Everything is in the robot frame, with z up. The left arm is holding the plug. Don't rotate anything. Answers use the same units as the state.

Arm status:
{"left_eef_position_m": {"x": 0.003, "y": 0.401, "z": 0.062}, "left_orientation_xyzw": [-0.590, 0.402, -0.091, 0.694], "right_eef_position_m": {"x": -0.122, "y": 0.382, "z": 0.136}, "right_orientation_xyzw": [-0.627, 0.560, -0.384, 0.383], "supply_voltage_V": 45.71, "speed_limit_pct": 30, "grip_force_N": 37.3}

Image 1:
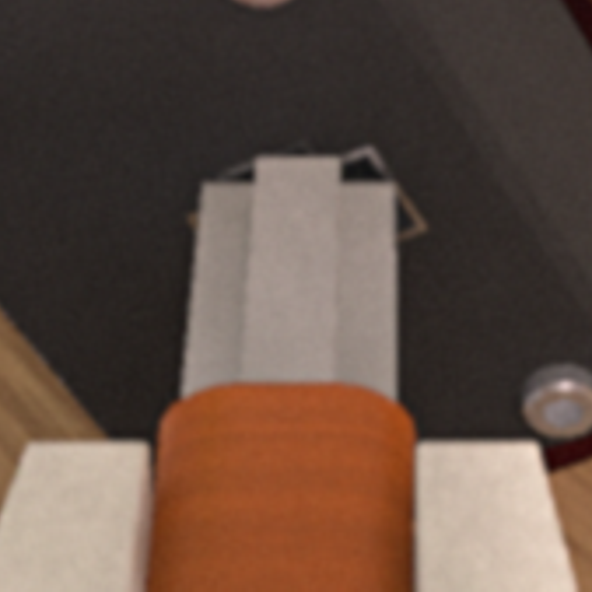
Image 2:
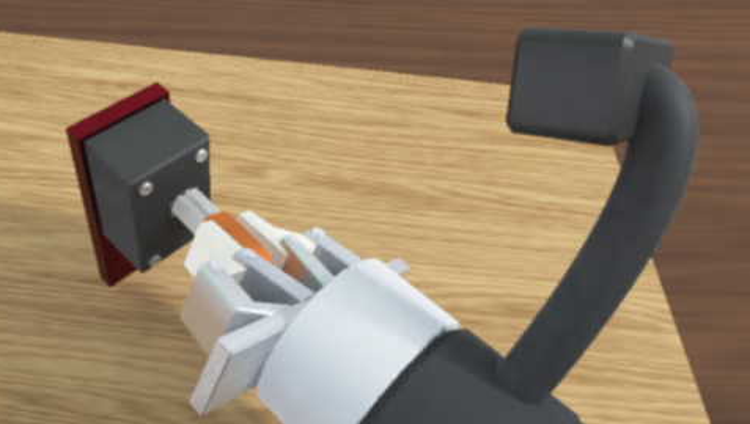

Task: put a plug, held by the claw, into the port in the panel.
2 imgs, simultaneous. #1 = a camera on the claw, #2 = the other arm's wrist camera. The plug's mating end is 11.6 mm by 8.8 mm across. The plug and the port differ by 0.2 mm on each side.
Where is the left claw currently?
{"x": 0.003, "y": 0.401, "z": 0.062}
